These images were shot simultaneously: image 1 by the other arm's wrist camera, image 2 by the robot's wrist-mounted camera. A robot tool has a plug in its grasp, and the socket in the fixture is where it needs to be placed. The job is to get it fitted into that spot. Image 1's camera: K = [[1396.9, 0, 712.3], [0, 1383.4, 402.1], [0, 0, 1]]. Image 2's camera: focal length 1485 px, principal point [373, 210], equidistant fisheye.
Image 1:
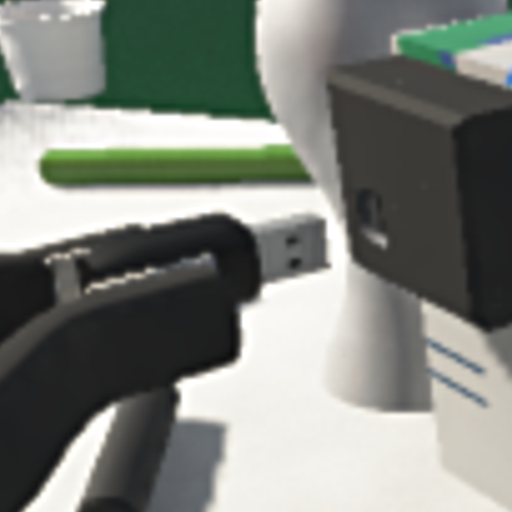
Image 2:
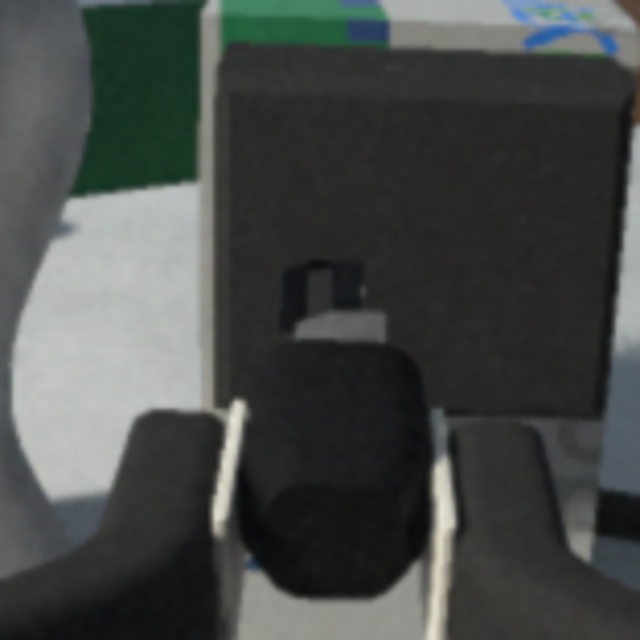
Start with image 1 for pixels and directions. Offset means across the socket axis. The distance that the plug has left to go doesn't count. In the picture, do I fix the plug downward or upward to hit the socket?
Fix it upward in the picture.
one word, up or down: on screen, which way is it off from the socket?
down
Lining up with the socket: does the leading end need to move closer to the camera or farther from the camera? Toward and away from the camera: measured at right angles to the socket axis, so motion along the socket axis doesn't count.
farther
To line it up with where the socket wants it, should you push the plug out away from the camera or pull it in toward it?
Push out
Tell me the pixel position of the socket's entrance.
[369, 214]
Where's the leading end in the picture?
[316, 237]
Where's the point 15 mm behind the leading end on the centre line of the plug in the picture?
[221, 259]
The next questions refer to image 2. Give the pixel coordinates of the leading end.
[339, 355]
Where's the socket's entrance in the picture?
[319, 304]
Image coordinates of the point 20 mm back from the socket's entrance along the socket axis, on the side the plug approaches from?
[312, 397]
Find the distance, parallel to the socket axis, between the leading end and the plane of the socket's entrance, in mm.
10.3 mm
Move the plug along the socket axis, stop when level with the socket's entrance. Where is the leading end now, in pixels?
[341, 310]
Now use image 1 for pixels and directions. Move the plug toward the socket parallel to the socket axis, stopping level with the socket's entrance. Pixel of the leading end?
[377, 220]
